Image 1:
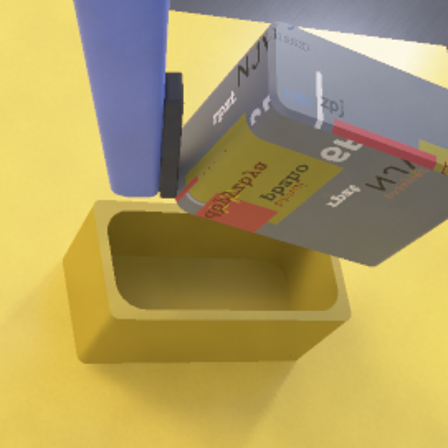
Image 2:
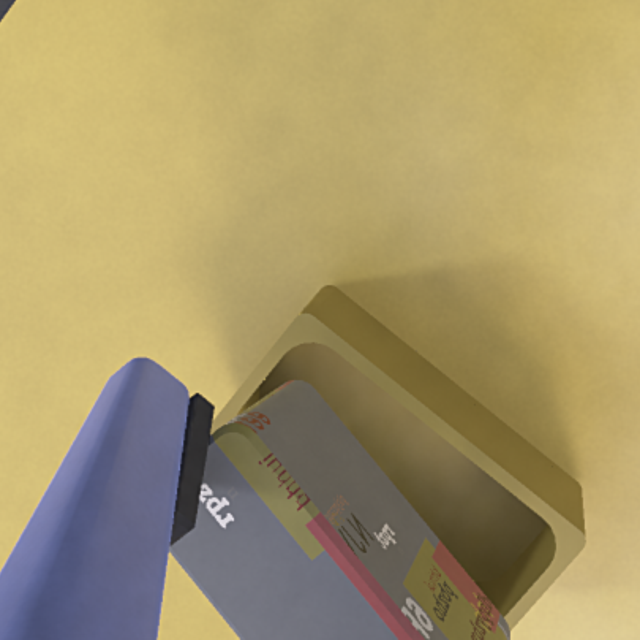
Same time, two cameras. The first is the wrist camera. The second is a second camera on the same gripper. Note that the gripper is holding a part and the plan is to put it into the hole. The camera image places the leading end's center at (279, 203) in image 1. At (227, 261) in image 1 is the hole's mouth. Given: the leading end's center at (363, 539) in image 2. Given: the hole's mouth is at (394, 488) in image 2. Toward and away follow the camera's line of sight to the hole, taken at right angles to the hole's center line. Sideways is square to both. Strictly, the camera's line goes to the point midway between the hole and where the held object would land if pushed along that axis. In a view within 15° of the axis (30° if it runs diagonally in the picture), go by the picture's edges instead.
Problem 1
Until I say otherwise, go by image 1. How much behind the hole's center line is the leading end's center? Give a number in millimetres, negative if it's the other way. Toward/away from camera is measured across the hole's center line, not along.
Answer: +1.5
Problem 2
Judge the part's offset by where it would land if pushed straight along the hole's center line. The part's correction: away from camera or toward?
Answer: Toward the camera.
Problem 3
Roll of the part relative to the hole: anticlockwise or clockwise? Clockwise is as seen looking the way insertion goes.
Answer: clockwise
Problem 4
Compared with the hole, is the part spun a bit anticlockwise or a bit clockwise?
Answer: clockwise
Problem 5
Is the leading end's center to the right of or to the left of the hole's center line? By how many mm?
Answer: 0.0 mm
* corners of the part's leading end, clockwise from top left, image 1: (176, 133), (372, 198), (375, 267), (175, 208)
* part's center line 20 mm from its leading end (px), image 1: (368, 127)
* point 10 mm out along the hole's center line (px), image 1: (255, 230)
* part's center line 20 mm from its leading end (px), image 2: (322, 601)
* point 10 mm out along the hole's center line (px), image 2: (384, 518)
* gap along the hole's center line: 16.3 mm
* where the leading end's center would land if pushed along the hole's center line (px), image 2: (382, 488)
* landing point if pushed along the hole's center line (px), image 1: (232, 256)
